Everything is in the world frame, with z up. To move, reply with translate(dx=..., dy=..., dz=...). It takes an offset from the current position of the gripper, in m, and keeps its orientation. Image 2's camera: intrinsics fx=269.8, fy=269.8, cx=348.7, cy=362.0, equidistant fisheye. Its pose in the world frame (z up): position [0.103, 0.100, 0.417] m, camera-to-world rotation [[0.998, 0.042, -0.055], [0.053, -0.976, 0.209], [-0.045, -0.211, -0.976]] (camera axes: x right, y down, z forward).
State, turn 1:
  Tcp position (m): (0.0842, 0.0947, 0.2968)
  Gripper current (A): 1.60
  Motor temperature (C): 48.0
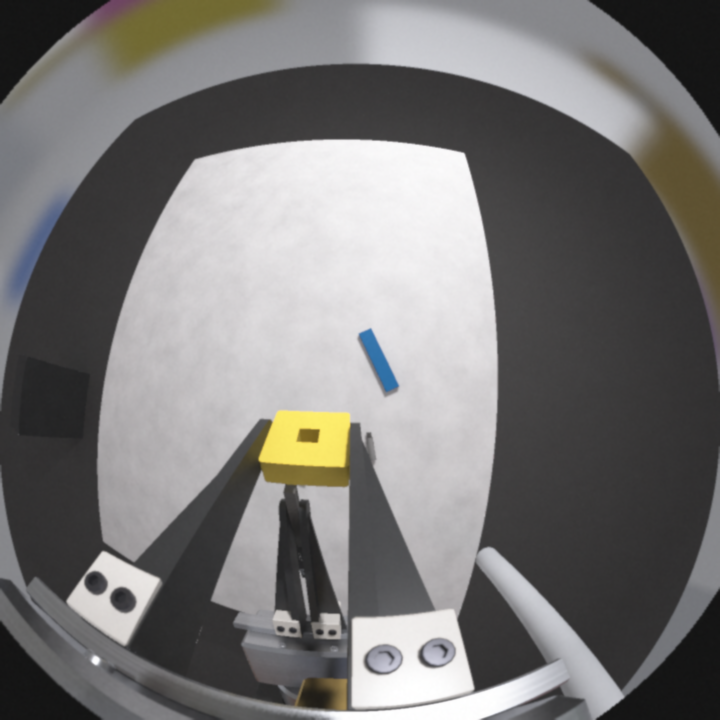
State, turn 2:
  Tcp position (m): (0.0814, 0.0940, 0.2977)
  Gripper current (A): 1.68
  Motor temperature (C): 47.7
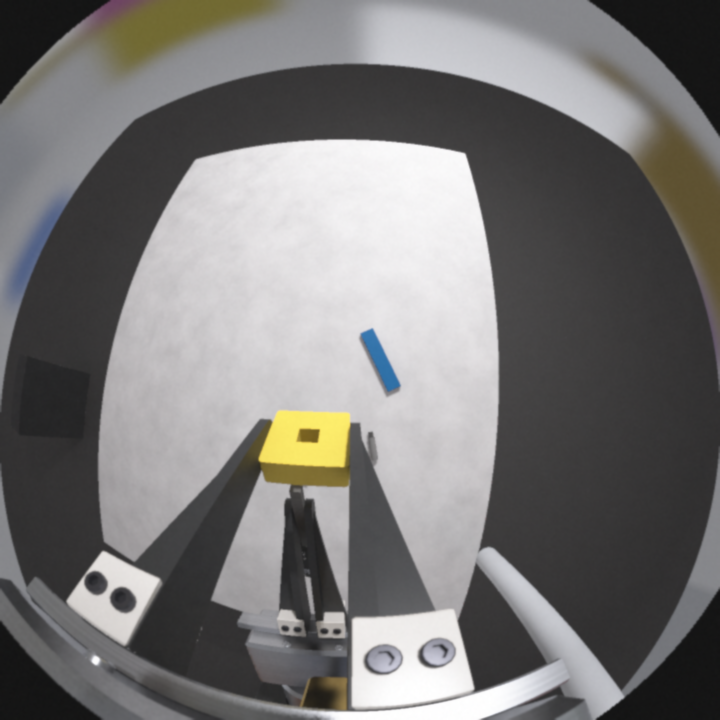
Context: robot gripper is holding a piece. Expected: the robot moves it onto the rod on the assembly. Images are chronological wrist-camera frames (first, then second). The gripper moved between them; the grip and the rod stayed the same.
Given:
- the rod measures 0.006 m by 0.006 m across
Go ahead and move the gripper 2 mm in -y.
translate(dx=0.0000, dy=-0.0020, dz=0.0000)
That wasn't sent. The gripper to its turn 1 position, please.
translate(dx=0.0028, dy=0.0007, dz=-0.0009)
